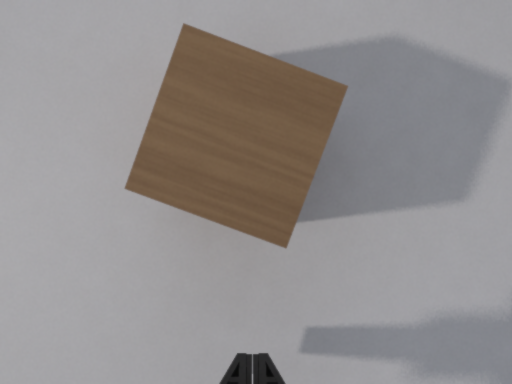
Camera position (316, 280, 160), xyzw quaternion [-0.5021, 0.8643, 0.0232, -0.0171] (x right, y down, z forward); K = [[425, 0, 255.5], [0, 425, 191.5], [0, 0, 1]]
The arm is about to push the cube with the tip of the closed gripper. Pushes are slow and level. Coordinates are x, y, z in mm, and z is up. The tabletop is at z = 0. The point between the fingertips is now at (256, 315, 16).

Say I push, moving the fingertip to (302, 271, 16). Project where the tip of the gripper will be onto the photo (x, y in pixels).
(297, 189)

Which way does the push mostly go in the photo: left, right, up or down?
up

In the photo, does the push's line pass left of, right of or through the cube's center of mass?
Right of it

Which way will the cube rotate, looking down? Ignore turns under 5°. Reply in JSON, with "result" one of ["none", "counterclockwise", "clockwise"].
{"result": "counterclockwise"}

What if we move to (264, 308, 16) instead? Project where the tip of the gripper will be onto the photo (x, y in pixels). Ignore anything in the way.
(256, 337)
